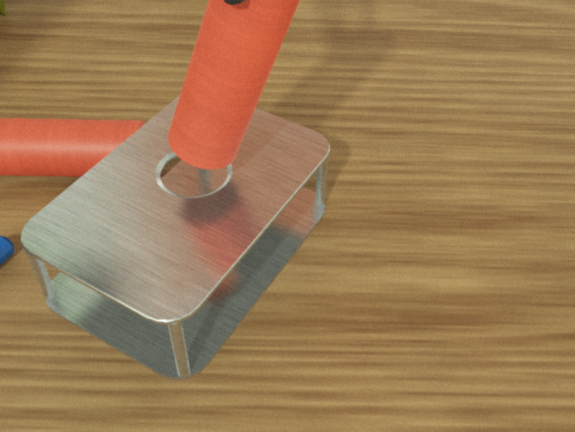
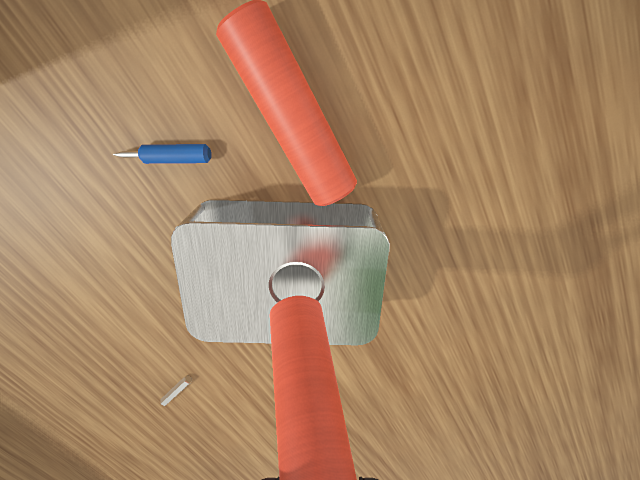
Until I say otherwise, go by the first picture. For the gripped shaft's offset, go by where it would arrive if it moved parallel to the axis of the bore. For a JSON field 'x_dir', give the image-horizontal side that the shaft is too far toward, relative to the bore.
right
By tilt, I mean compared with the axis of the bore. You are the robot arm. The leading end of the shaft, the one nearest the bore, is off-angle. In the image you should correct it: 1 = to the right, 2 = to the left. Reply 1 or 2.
1
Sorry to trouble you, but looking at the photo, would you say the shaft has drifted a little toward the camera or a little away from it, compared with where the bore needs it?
toward
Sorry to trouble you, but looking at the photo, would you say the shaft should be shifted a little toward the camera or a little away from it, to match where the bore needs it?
away
